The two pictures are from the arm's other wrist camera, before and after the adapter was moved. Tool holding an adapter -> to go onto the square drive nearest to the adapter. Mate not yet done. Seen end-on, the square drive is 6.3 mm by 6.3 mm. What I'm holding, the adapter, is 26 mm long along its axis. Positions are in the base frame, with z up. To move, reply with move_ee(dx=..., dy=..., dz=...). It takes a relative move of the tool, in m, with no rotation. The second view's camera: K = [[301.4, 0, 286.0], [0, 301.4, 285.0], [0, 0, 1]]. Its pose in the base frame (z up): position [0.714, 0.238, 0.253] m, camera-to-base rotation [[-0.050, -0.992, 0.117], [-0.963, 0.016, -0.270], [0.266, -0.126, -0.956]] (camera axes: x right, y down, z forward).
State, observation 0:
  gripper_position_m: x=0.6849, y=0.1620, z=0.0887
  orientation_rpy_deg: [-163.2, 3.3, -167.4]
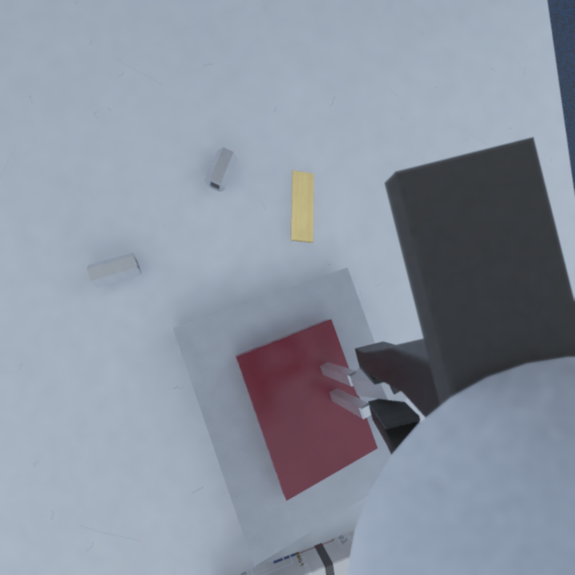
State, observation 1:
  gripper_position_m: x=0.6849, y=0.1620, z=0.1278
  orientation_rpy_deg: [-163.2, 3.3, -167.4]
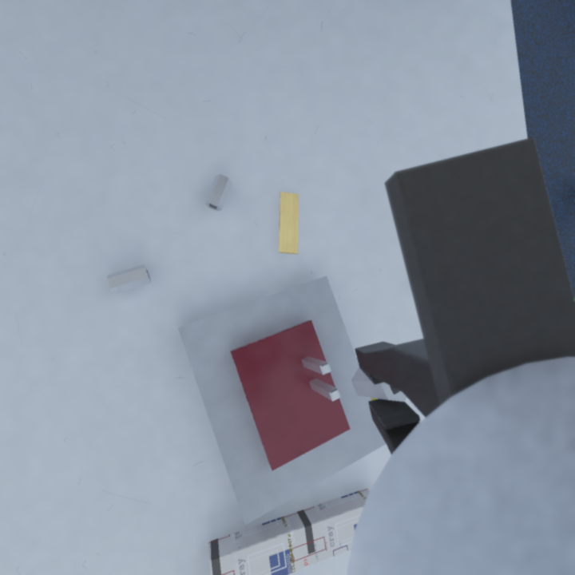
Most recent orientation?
[-163.2, 3.3, -167.4]
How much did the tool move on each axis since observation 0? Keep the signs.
x=0.0000, y=0.0000, z=0.0391
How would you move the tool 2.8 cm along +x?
move_ee(dx=0.0280, dy=0.0000, dz=0.0000)
